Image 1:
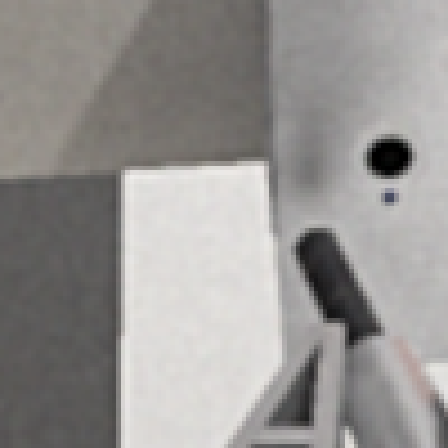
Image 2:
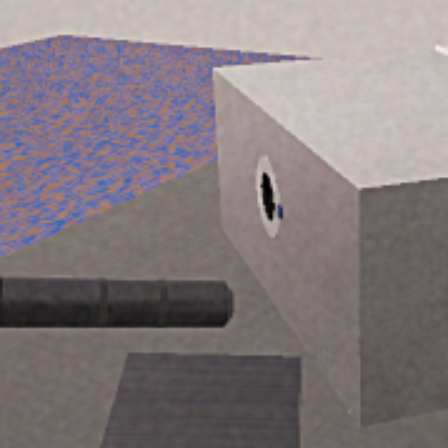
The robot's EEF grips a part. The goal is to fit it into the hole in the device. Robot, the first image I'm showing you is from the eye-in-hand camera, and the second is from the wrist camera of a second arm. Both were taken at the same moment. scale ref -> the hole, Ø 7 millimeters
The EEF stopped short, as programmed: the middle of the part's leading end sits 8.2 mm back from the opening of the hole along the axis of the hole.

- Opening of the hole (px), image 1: (389,157)
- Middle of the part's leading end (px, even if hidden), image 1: (314,244)
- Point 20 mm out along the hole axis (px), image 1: (407,231)
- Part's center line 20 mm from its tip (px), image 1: (353,327)
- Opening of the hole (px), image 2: (268,196)
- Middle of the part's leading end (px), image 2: (229,303)
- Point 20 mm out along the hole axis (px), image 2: (123,215)
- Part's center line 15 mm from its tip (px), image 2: (116,302)
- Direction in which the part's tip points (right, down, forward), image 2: [0.93, 0.05, 0.36]
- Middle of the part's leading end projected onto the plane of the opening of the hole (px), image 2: (288,294)
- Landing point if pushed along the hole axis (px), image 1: (311,213)

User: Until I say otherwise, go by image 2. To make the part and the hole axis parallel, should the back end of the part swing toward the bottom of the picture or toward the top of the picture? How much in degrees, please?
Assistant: 10° down

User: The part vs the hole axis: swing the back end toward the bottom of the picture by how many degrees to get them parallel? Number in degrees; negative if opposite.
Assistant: 10

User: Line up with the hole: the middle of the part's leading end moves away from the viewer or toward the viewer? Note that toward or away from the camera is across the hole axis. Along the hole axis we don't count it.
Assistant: Away

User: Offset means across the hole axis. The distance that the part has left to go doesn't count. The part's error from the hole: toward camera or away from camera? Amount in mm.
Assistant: Toward camera, 3.2 mm.

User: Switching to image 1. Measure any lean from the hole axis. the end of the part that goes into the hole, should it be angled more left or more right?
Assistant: right

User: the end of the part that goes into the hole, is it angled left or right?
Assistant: left
